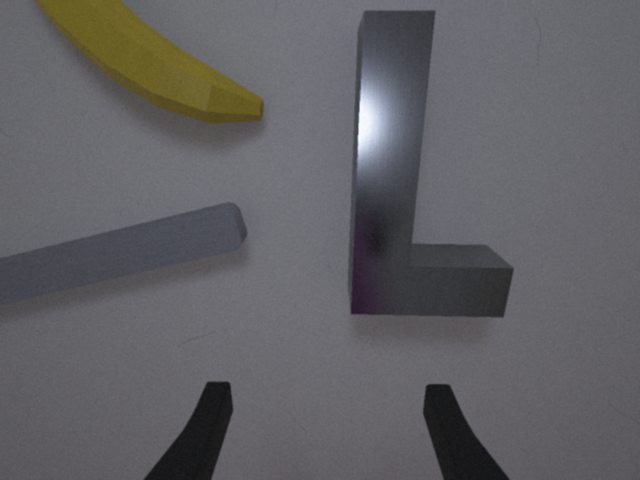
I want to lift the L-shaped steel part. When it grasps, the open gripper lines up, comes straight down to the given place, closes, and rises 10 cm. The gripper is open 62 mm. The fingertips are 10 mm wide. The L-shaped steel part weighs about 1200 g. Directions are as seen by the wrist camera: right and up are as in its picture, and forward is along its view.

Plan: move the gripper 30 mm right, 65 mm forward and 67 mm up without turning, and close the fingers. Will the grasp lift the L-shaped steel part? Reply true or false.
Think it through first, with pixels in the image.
Open fingertips: (322, 209) and (445, 209)
Their height above the table: 14 mm
Way in: clear.
The fingers overlap it by 18 mm from their tips.
Width at the pads: 26 mm
Once gripped, the pads press on it head-on.
Weight: about 1200 g
Center of mass: (401, 207), 11 mm horizontally from the middle of where it's gripped
The pads can hold that.
Answer: true

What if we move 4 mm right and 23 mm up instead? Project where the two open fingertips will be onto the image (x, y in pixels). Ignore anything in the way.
(244, 325) and (436, 327)

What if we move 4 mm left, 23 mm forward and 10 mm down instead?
(235, 397) and (394, 399)
